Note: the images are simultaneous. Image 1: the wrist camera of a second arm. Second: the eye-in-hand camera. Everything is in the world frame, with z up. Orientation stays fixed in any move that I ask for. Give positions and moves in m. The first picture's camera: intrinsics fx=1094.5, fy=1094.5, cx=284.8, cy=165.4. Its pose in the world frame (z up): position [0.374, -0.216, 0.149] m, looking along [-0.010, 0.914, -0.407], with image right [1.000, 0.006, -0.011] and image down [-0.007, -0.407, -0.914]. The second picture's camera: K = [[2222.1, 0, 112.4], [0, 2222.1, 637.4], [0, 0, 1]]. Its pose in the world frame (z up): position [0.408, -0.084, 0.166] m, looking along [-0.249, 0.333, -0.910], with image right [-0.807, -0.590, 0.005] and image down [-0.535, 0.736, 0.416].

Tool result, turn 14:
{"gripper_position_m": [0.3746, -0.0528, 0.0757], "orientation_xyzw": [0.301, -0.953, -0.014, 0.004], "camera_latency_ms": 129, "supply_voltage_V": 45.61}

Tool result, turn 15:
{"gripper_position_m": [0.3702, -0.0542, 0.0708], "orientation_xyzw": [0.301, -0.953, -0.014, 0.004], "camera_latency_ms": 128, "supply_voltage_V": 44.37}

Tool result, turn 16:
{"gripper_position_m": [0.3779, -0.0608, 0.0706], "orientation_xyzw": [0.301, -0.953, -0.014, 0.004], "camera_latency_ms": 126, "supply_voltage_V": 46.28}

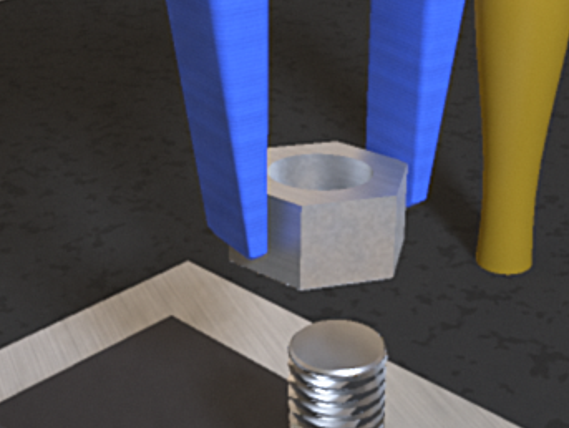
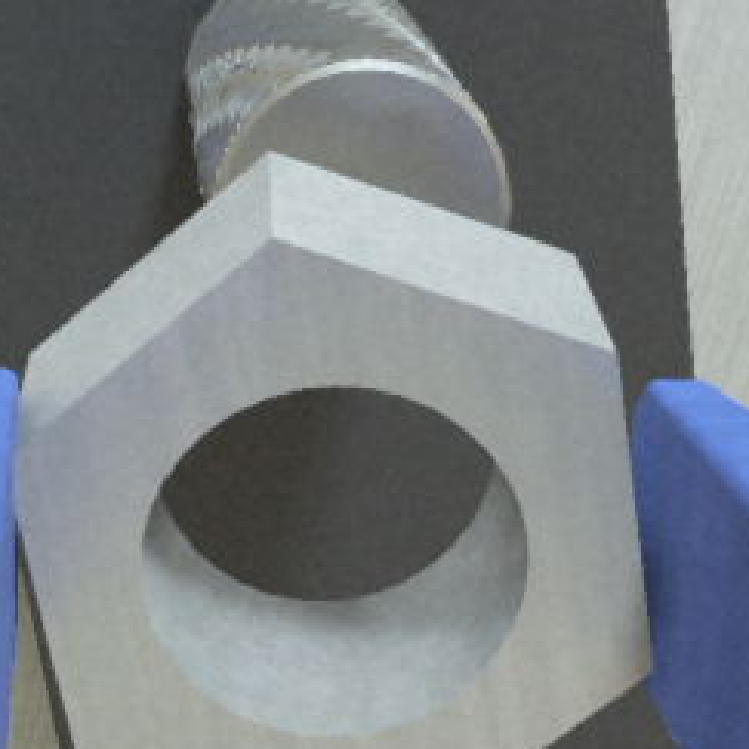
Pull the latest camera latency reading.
126 ms
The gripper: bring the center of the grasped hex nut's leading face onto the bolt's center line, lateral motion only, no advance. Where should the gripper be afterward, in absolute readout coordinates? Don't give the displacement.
[0.3807, -0.0693, 0.0706]
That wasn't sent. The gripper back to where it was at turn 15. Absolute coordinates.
[0.3702, -0.0542, 0.0708]
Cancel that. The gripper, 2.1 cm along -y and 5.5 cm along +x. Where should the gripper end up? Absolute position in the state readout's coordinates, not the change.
[0.4329, -0.0818, 0.0706]
